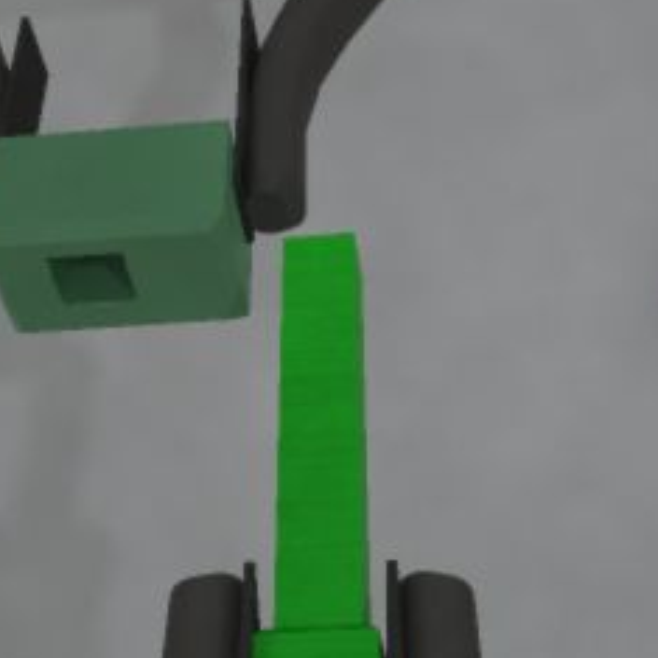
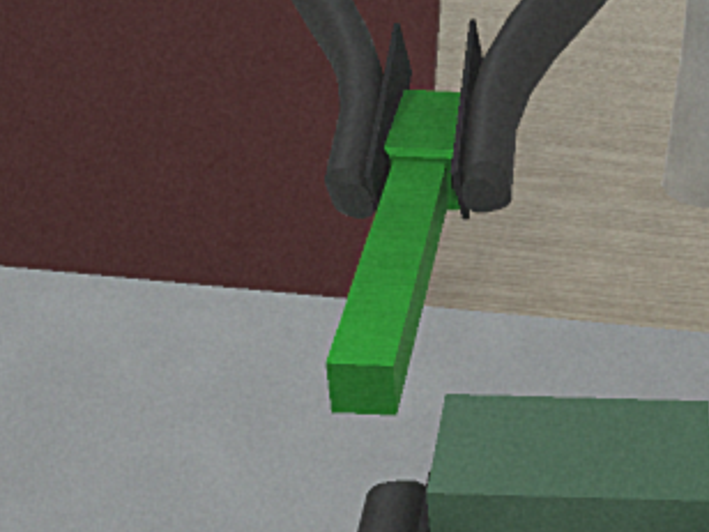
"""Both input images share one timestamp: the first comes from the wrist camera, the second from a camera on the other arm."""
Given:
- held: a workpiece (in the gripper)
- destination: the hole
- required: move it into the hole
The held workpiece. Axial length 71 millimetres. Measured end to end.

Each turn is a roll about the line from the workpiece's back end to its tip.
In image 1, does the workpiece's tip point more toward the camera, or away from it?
Away

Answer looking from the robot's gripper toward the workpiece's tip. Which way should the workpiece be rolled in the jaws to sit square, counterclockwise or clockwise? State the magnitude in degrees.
Clockwise, 6°
